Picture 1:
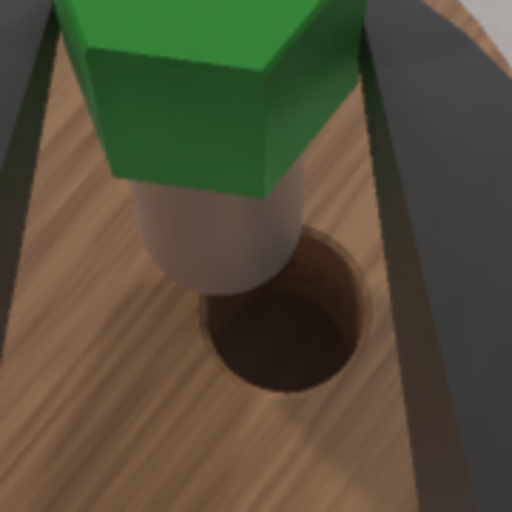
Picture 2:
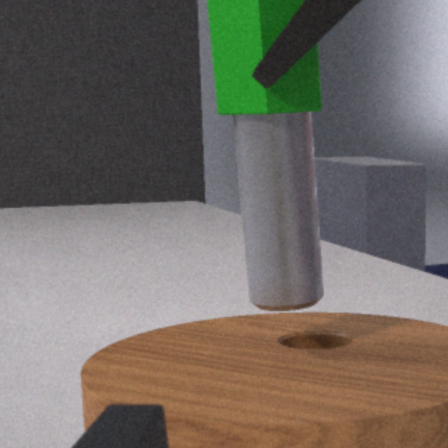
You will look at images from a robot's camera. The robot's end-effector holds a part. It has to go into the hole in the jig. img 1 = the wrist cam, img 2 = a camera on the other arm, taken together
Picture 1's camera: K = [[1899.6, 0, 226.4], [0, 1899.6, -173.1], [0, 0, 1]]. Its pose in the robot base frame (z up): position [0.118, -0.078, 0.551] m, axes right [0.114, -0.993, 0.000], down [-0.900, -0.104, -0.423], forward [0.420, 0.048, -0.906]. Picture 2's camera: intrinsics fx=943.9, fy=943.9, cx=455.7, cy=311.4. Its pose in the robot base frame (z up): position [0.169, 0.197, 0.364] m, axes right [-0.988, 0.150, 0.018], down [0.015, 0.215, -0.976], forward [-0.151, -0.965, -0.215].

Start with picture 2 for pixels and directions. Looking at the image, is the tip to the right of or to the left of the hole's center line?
Left
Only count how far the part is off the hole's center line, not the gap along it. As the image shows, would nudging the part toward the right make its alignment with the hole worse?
No
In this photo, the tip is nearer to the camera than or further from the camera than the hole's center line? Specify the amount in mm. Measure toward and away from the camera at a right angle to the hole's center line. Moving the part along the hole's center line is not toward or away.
Nearer, 9 mm
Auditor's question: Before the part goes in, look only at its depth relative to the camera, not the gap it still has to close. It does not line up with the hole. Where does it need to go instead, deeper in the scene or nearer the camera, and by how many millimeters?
Deeper in the scene, 9 mm
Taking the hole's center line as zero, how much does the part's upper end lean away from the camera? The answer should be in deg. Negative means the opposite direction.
-1
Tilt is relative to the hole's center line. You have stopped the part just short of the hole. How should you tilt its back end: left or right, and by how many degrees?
Right, 3°
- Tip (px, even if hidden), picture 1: [220, 217]
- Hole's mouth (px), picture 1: [285, 309]
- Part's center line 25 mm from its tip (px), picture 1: [216, 155]
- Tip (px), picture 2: [287, 303]
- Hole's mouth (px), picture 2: [316, 339]
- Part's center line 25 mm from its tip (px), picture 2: [280, 216]
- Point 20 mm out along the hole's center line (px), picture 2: [315, 273]
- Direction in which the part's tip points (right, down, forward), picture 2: [0.03, 0.97, 0.25]
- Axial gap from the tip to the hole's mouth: 13 mm
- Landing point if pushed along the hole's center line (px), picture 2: [288, 348]
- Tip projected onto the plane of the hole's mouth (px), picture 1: [221, 240]
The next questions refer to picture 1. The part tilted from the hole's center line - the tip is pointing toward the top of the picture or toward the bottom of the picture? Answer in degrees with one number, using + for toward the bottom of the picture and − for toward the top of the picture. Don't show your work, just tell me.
3
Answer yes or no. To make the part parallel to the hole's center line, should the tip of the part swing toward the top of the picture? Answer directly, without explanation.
Yes
